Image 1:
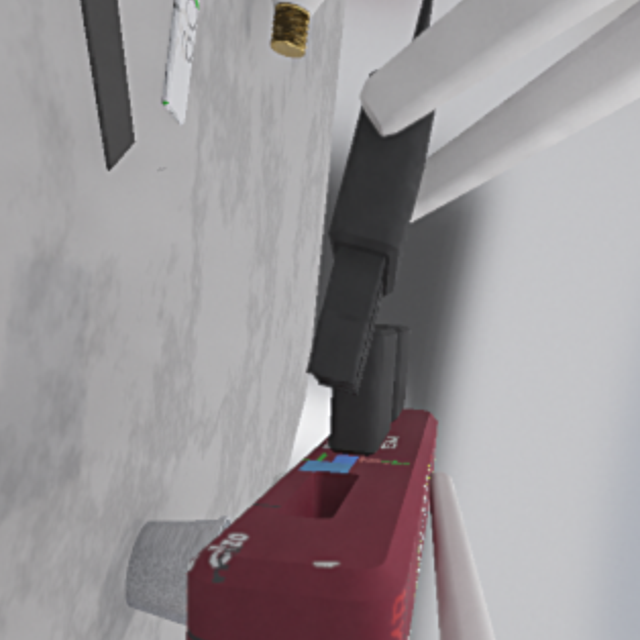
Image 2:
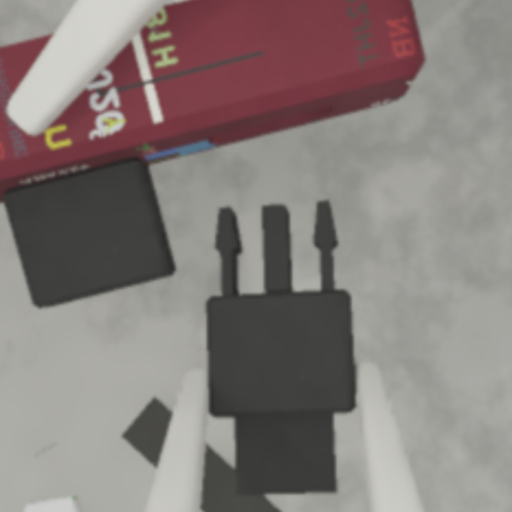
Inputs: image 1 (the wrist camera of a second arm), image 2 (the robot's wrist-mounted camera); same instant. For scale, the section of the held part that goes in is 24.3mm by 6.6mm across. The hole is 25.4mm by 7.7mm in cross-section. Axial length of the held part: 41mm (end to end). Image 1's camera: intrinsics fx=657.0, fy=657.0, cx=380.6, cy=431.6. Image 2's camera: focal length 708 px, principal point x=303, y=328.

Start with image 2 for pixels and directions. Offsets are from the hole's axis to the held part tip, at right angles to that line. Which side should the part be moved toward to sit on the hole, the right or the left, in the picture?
right

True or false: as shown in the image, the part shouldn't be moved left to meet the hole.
True

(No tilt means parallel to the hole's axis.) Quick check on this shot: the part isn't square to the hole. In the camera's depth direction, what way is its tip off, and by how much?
Away from the camera, 9°

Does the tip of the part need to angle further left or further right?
Further left

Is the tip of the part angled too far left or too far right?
Too far right

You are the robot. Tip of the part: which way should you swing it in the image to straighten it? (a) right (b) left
b
